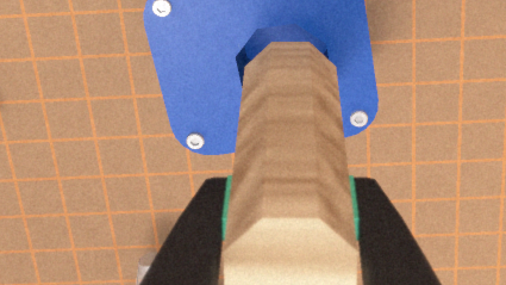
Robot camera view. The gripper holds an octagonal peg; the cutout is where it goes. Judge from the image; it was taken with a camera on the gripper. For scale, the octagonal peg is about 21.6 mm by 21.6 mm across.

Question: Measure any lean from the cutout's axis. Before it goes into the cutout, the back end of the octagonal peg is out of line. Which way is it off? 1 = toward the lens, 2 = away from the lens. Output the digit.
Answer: 1

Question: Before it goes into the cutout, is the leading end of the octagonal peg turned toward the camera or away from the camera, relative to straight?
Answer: away

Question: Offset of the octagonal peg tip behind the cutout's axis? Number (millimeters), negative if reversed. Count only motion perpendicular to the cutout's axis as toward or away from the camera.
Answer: 0.6

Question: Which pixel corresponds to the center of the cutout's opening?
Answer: (283, 67)

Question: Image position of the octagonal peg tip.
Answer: (290, 84)

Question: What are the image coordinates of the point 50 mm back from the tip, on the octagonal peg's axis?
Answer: (290, 196)

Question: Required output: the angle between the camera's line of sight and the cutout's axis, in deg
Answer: 27°

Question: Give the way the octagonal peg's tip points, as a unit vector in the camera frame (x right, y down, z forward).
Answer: [0.00, -0.40, 0.92]

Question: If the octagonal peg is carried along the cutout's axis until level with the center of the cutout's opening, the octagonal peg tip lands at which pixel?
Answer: (290, 69)
